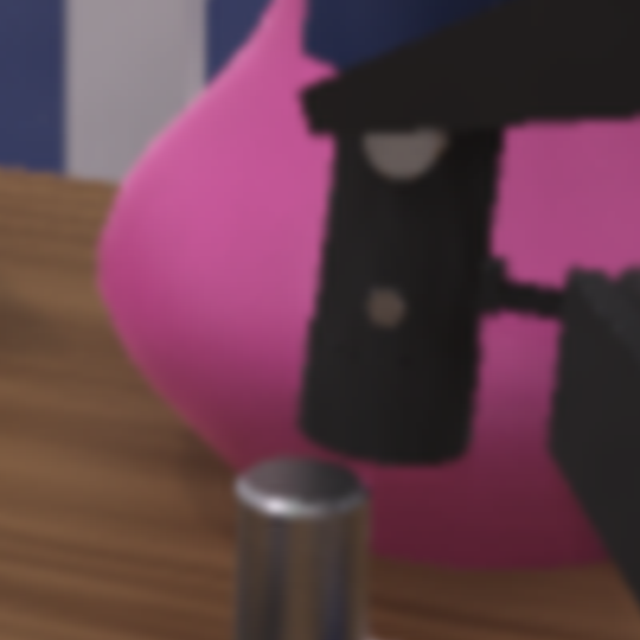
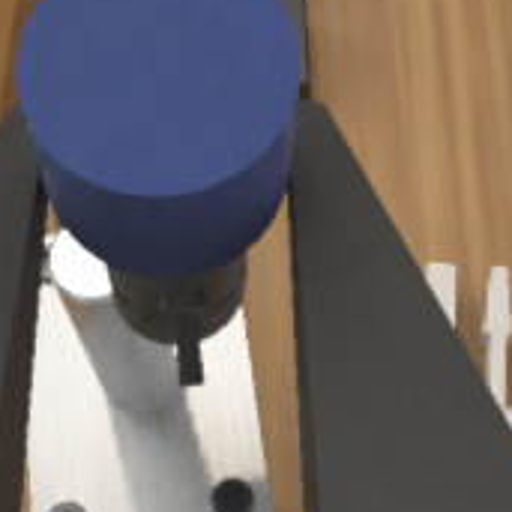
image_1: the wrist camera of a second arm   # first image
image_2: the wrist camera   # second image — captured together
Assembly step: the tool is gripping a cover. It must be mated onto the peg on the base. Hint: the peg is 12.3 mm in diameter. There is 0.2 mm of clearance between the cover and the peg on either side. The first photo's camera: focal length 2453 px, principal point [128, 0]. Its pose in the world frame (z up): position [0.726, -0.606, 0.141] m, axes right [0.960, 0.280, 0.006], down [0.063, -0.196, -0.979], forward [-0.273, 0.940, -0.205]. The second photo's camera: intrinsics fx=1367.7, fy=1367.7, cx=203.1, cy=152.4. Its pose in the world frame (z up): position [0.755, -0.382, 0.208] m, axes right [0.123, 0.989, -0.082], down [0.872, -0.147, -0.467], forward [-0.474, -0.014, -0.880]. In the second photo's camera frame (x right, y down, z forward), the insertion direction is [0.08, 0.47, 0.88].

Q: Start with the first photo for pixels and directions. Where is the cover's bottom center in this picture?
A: [382, 436]

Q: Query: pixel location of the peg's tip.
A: [303, 480]

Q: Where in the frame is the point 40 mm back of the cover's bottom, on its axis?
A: [433, 22]

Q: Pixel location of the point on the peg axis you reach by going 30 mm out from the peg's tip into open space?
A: [310, 163]

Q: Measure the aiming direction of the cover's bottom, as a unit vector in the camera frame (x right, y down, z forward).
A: [-0.10, 0.98, 0.17]

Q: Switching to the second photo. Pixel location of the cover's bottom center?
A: [178, 280]

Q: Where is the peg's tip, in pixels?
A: [94, 255]

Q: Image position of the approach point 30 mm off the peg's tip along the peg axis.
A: [51, 141]

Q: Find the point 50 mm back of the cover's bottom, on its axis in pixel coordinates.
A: [161, 101]

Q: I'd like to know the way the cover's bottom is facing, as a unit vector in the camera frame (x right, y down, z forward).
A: [0.01, 0.40, 0.91]

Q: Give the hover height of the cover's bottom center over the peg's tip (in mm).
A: 1 mm

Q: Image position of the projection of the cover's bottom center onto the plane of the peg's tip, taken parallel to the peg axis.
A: [178, 283]

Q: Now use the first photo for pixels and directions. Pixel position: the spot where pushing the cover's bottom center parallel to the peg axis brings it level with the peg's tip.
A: [382, 446]

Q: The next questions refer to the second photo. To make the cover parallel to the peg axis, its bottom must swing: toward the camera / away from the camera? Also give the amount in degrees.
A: Toward, 5°

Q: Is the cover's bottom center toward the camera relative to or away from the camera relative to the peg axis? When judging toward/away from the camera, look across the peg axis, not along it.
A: Toward

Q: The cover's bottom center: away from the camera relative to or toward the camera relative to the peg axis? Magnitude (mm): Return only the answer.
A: Toward, 7 mm

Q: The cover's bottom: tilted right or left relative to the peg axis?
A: Left

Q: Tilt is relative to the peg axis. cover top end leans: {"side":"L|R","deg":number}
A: {"side":"R","deg":3}

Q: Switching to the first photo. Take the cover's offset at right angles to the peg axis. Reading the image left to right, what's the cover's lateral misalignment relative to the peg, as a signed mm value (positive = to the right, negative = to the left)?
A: +7 mm

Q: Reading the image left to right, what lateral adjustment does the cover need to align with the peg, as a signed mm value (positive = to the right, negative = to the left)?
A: -7 mm

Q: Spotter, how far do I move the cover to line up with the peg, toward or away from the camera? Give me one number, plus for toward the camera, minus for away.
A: +9 mm

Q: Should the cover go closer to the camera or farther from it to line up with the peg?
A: Closer
